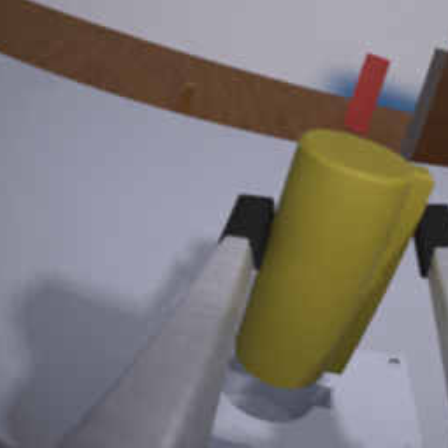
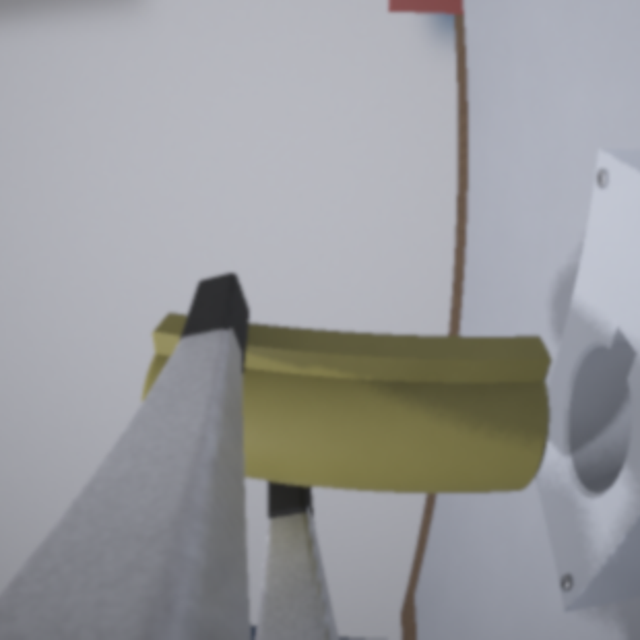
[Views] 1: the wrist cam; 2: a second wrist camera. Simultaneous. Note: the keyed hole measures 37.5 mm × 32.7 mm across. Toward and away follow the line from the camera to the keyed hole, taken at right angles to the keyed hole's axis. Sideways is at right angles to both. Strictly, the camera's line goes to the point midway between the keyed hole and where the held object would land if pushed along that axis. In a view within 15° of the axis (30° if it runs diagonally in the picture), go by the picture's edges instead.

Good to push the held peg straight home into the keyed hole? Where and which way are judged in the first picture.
No. Move the held peg 1.2 mm to the near side. Then slide it straight in.
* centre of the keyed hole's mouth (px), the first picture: (269, 382)
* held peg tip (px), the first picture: (280, 355)
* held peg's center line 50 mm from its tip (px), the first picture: (326, 241)
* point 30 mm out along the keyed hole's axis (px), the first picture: (290, 331)
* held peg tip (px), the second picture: (526, 421)
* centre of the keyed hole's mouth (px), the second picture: (593, 420)
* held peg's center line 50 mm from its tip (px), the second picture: (289, 413)
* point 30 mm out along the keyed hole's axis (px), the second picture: (461, 427)
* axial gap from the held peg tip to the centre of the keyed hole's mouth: 15.6 mm
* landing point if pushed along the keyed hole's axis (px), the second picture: (591, 416)
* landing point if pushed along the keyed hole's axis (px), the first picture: (270, 380)
